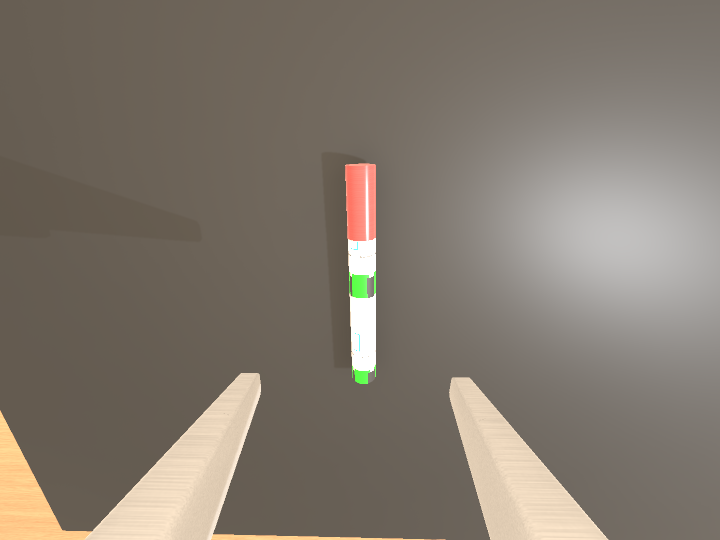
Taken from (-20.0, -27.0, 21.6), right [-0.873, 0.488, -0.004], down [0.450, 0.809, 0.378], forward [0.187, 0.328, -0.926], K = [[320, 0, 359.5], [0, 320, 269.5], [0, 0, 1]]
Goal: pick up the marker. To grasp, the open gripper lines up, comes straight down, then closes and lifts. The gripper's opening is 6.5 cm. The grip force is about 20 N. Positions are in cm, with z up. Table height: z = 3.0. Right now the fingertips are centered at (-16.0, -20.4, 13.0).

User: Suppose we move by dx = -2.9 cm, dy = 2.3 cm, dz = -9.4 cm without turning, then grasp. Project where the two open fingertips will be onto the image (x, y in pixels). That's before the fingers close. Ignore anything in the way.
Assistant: (364, 283) and (469, 285)

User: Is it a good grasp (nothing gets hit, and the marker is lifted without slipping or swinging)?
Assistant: No.

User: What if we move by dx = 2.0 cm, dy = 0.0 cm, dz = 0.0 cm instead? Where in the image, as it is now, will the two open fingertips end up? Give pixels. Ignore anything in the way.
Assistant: (214, 403) and (397, 407)

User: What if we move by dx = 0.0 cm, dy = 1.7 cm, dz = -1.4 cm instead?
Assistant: (295, 386) and (458, 390)

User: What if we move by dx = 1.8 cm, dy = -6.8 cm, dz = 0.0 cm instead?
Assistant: (65, 240) and (295, 245)

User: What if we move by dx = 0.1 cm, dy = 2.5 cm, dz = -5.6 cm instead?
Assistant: (317, 341) and (439, 344)

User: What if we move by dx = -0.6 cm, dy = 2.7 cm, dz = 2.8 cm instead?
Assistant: (305, 509) and (533, 514)

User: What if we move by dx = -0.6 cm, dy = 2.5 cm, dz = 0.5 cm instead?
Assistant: (312, 434) and (497, 438)

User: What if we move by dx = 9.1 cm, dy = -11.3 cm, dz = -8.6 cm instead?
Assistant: (40, 185) and (164, 188)

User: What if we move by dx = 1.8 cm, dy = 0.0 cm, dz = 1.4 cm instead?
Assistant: (201, 434) and (409, 438)
